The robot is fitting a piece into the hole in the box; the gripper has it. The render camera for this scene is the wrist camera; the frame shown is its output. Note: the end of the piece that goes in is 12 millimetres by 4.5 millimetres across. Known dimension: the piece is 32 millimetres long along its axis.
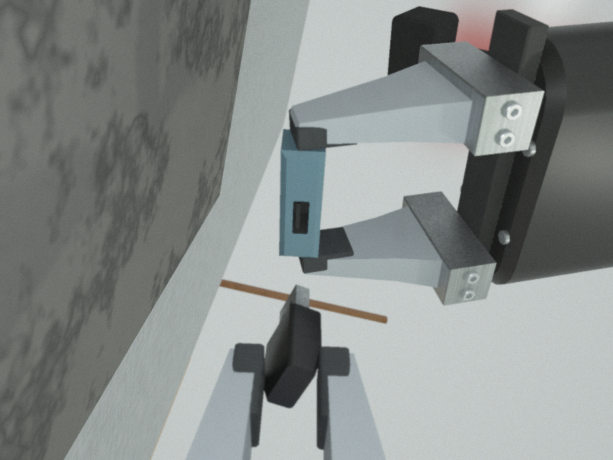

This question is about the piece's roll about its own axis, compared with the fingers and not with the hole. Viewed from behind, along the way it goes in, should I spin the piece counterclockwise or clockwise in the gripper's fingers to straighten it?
counterclockwise
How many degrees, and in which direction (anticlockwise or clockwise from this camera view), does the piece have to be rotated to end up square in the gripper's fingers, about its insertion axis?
22.2°, anticlockwise
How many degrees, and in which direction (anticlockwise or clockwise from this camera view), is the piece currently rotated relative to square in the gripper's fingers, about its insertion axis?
22.2°, clockwise
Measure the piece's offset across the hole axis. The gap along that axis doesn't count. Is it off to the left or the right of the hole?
left
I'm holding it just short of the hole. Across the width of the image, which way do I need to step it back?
To the right.
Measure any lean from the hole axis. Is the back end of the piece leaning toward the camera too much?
Yes
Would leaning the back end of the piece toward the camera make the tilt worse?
Yes
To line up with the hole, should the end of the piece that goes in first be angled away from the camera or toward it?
toward
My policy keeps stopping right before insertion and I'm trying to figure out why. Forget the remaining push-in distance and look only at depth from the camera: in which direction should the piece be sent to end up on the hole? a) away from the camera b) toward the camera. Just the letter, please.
b
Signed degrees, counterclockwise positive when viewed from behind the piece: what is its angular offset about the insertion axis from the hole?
-22.2
